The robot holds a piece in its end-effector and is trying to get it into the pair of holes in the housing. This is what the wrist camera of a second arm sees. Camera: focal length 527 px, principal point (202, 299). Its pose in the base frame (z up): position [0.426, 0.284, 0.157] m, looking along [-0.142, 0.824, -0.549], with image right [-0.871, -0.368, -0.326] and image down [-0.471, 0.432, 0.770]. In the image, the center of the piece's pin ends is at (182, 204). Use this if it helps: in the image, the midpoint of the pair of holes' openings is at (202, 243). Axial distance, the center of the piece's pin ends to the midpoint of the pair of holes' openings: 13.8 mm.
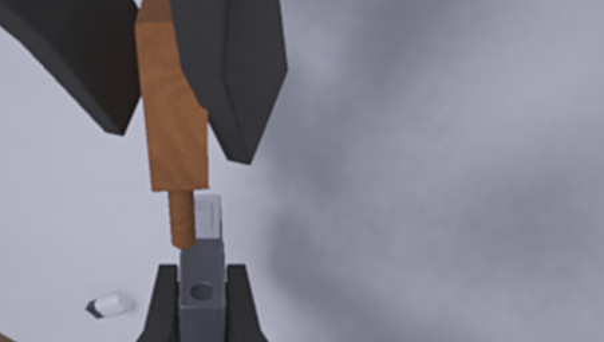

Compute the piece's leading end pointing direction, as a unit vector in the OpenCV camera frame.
[0.03, 0.78, 0.62]
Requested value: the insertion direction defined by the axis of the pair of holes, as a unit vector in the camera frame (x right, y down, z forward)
[0.00, 0.71, 0.70]
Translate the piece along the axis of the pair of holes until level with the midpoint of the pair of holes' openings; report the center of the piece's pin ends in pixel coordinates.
(183, 248)
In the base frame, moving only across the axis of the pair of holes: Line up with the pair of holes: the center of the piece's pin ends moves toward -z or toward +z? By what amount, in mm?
3.7 mm -z
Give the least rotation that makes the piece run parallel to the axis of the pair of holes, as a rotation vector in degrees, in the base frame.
[-5, -2, -4]
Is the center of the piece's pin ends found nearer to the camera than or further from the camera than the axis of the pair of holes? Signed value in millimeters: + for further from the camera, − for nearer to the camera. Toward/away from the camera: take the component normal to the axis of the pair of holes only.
-2.1
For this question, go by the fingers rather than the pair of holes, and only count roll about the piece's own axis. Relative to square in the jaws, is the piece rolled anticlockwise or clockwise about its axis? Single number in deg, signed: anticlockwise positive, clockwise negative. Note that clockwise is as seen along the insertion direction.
31
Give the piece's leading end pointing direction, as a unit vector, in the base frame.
[-0.48, 0.84, 0.25]
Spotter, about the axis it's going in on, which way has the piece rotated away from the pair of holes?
Counterclockwise
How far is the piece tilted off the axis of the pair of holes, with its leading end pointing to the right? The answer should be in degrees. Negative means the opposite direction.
2
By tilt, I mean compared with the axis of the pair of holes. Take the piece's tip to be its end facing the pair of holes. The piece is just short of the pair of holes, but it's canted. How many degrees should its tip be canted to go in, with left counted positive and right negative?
+2°
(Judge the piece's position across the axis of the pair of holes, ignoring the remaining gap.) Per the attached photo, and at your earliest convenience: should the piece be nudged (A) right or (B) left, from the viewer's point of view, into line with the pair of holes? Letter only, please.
A
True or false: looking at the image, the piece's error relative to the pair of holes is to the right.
False
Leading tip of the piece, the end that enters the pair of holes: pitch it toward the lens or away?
Away
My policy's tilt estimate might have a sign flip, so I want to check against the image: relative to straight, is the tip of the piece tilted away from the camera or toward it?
The tip is tilted toward the camera.
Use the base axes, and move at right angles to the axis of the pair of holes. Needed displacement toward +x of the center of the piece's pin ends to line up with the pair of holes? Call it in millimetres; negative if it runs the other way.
-3.7
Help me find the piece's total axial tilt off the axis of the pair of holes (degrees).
6
